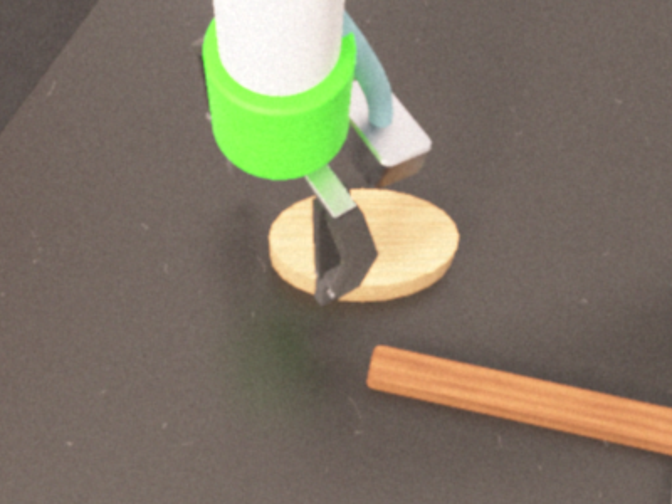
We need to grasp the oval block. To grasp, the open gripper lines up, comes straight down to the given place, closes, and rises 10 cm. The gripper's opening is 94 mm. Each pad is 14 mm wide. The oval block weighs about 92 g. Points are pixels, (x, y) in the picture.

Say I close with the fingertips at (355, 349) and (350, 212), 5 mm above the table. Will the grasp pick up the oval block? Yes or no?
No
